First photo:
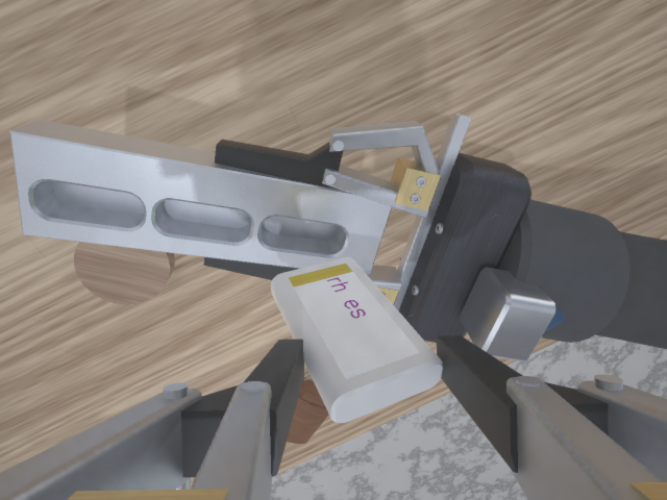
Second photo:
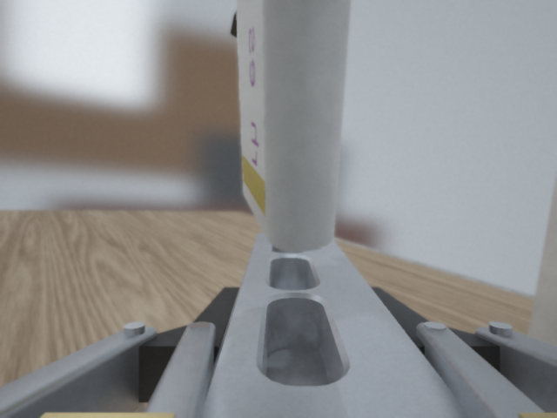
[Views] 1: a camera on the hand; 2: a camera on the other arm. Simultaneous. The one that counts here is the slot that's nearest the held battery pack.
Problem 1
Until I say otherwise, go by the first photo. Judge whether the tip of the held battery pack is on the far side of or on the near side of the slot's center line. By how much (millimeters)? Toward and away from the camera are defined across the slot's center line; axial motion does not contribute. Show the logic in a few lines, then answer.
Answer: The first photo: leading end at [313, 276], slot at [304, 237]
The second photo: leading end at [280, 214], slot at [298, 326]
Let g be the gap along the axis, d the offset away from the first photo's camera, and s the offset to the right in the first photo
s ≈ 0.3 mm
In the first photo it looks 17.0 mm out along the axis: 0.45 g + 0.89 d = 17.0
In the second photo it looks 24.0 mm out along the axis: 0.89 g - 0.21 d - 0.41 s = 24.0
Solving: g = 28.2 mm, d = 4.8 mm
Answer: 4.8 mm to the far side

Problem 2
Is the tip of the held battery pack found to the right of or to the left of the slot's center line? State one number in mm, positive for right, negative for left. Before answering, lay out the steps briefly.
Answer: Leading end at [313, 276], slot at [304, 237]
Gap along the axis ≈ 28.2 mm
Pushed straight in, it lands at [306, 245]
Its miss has a component of 0.6 px right
Scale that way ≈ 2.08 px/mm
Offset = 0.6 / 2.08 = 0.3 mm
Answer: +0.3

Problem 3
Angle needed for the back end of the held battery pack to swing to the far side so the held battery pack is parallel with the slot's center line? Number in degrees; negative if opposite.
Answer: -5

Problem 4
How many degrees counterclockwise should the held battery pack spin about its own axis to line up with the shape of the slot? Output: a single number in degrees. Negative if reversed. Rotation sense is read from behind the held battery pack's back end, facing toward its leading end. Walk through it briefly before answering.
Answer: Across its leading end, its midline runs from [272, 287] to [352, 266]
Matched to the slot, that would run from [273, 277] to [350, 275]
So it's rolled about 15° counterclockwise
Answer: -15

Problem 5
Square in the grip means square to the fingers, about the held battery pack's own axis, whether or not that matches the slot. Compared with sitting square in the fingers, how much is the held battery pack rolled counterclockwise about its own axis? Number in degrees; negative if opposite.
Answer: -1

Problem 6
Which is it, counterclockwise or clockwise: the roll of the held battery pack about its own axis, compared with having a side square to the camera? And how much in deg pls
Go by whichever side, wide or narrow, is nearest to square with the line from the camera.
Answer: 25° clockwise

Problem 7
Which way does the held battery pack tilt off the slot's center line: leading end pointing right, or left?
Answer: left

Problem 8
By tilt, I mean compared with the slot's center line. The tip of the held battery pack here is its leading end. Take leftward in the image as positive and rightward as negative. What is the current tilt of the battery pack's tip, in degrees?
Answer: 13°

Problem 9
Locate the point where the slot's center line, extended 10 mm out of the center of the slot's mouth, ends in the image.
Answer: [306, 246]

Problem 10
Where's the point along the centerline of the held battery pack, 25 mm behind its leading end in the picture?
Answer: [338, 312]

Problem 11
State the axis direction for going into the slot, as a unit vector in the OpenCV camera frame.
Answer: [-0.17, -0.47, 0.87]

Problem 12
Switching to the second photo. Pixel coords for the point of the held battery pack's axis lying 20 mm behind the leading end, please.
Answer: [281, 124]

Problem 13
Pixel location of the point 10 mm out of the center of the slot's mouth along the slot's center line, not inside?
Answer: [298, 287]

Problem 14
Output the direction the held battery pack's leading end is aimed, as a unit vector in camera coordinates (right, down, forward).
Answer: [0.00, 0.93, 0.36]

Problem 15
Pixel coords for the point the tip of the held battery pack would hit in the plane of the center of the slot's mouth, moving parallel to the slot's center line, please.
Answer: [280, 331]

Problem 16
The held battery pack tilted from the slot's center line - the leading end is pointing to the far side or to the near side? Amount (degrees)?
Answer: 14° to the far side

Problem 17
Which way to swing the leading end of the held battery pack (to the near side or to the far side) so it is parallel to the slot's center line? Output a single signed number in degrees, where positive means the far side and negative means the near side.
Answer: -14
